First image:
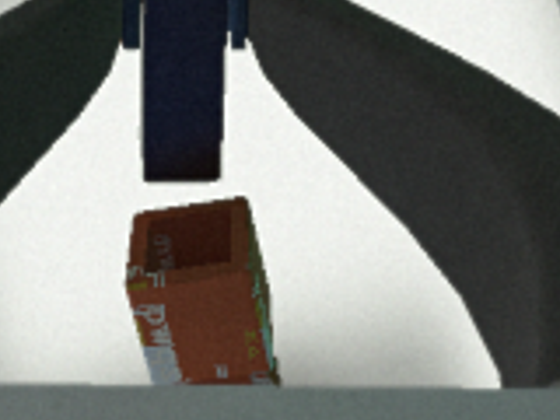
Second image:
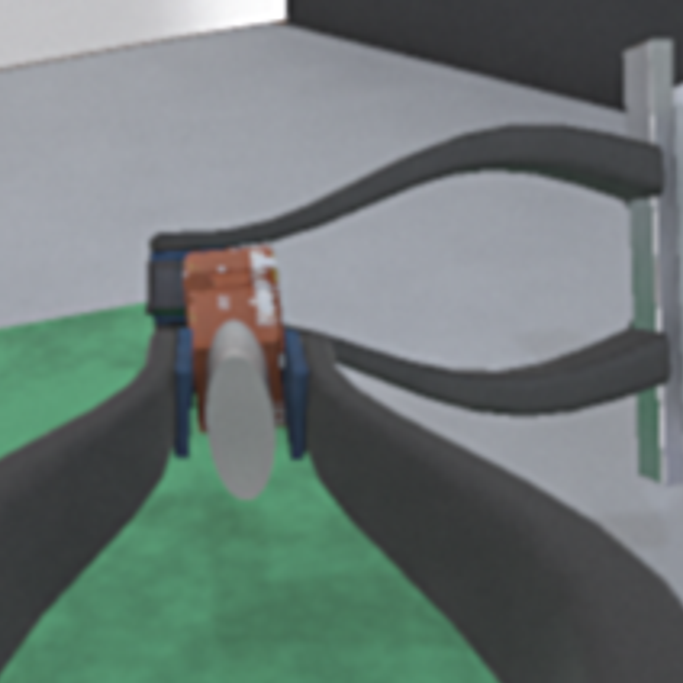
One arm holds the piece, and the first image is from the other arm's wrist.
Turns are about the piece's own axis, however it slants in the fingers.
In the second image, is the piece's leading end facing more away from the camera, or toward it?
Away
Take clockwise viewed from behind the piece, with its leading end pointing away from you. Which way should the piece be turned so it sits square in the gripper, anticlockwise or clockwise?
Clockwise
